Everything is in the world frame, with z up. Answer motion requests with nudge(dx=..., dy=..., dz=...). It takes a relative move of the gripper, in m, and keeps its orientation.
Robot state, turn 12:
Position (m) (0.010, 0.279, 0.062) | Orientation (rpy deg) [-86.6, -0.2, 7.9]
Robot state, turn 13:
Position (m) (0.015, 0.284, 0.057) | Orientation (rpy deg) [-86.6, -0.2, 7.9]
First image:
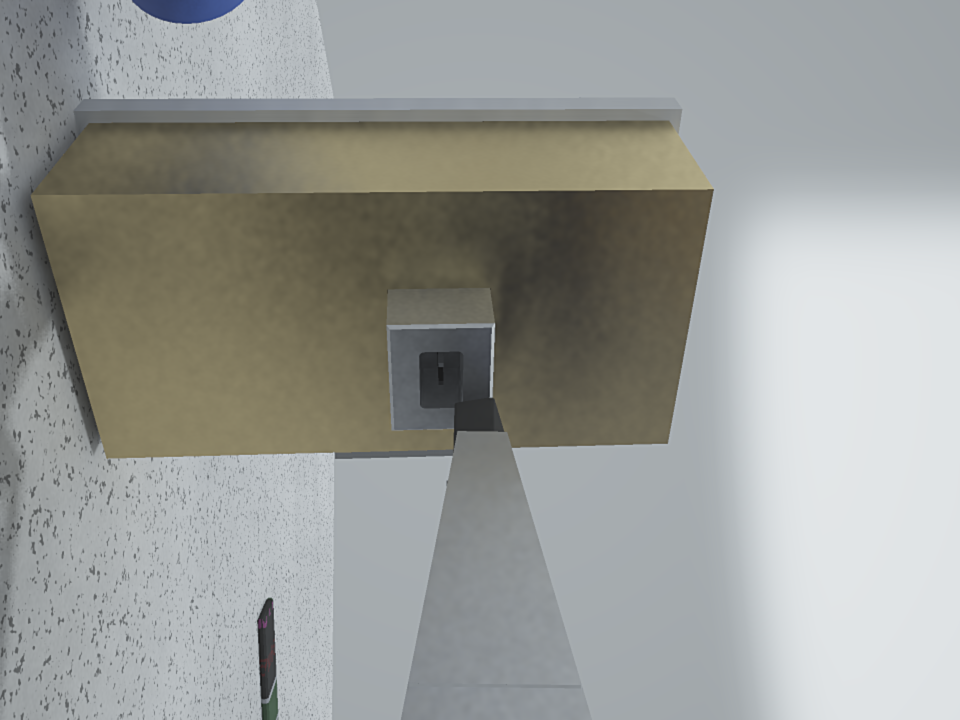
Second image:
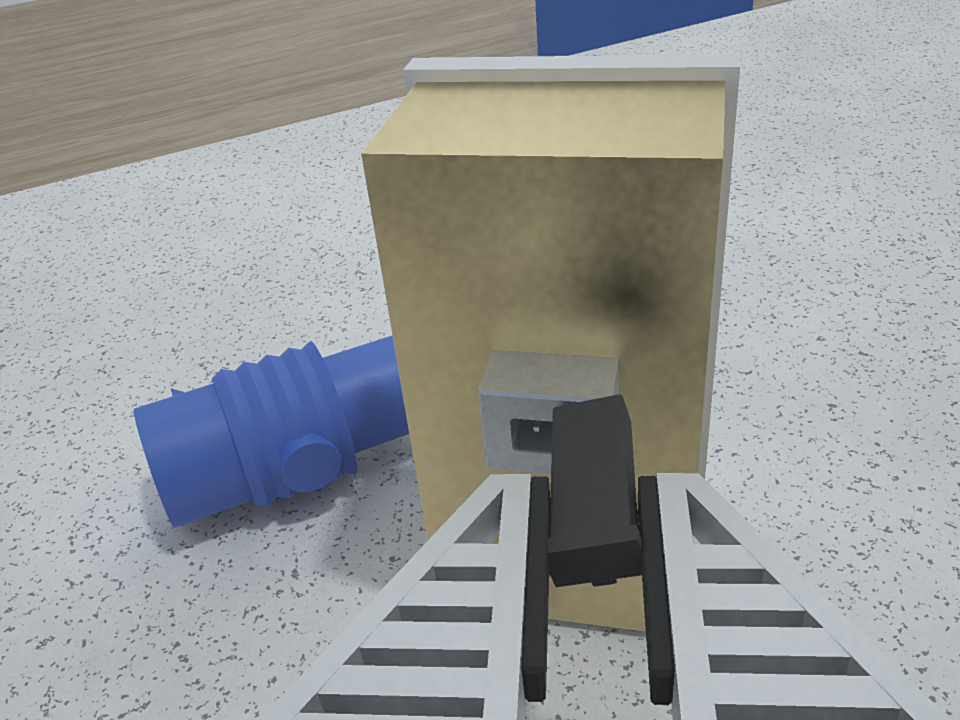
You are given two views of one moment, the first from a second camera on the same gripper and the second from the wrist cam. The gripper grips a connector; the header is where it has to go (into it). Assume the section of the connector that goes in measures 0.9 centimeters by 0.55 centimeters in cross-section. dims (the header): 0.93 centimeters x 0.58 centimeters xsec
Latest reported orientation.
[-86.6, -0.2, 7.9]

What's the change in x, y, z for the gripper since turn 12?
(0.005, 0.005, -0.005)

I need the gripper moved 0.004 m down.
nudge(dx=0.000, dy=0.000, dz=-0.004)
